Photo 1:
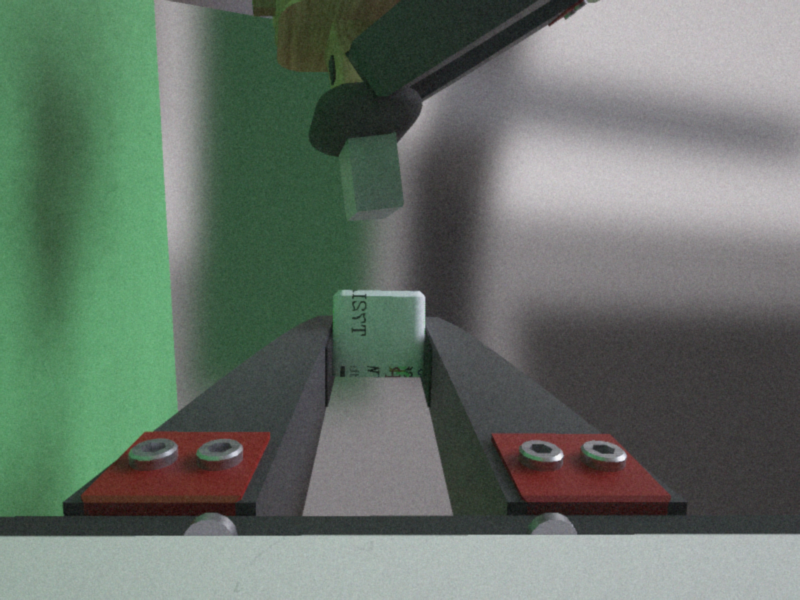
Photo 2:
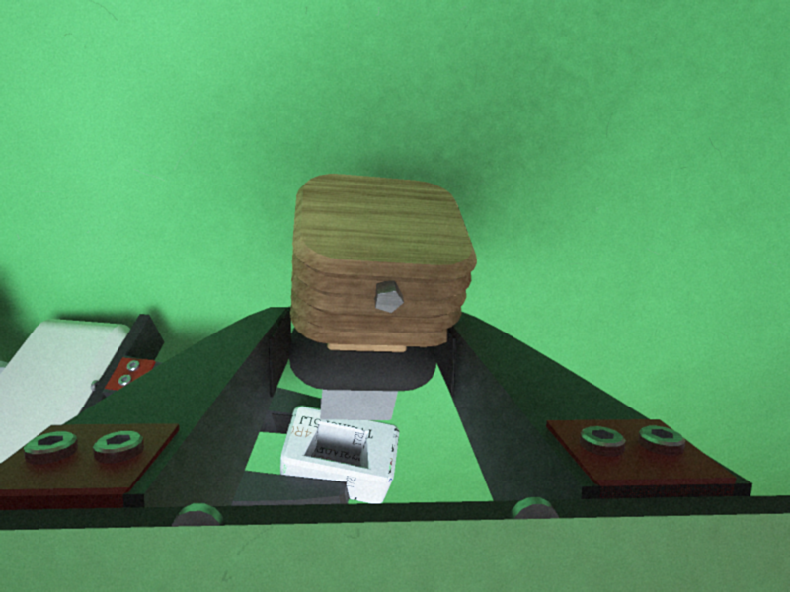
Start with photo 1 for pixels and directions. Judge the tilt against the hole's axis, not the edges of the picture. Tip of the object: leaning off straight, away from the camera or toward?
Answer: Away

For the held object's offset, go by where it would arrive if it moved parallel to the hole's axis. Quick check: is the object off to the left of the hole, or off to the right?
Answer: It's off to the left.

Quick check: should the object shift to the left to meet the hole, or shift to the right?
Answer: It should shift to the right.

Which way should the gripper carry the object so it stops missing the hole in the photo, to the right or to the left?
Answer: It should carry it to the right.

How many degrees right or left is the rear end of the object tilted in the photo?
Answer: 8° left.

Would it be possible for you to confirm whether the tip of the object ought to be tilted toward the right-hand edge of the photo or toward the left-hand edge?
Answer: It ought to be tilted toward the left-hand edge.

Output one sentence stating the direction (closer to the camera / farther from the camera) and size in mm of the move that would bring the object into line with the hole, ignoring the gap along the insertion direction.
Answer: Move it 2 mm closer to the camera.
